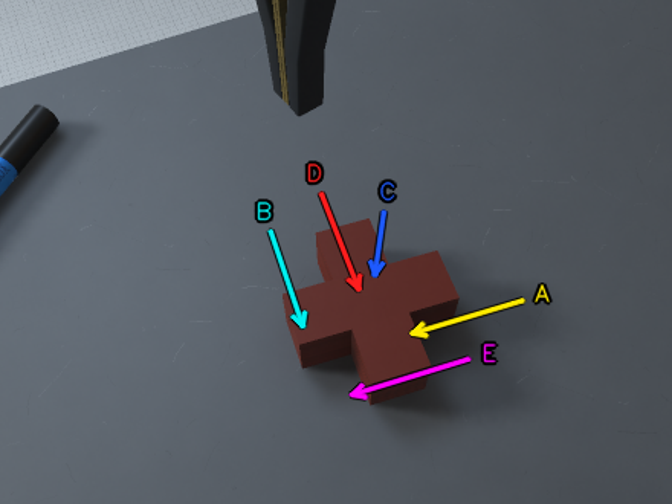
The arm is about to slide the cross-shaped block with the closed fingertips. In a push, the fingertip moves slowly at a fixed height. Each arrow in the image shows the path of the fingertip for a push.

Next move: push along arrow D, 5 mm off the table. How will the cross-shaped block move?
It slides along with almost no turn.
